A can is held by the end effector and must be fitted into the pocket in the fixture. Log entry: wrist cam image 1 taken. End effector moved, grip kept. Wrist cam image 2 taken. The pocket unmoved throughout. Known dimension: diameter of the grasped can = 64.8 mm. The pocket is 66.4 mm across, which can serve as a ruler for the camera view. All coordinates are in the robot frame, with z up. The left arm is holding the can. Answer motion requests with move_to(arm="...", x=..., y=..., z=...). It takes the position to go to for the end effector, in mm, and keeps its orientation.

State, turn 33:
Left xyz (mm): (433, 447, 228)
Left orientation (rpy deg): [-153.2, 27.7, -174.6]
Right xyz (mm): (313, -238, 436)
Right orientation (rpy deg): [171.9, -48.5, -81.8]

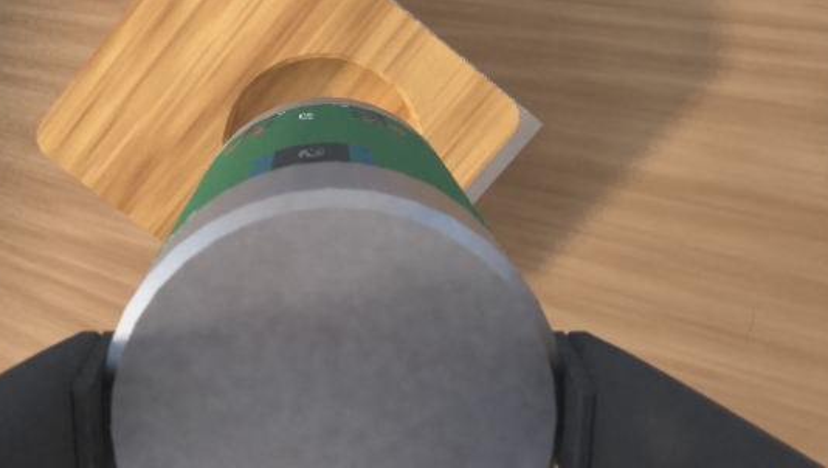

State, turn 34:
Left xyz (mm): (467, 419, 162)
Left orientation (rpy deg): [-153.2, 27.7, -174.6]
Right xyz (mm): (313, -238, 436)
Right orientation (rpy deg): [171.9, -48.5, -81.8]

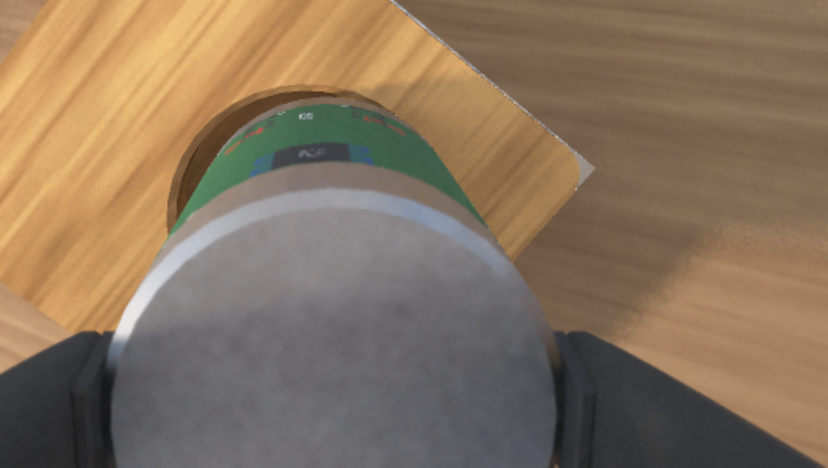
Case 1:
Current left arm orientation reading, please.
[-153.2, 27.7, -174.6]

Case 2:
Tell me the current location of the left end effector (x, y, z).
(467, 419, 162)
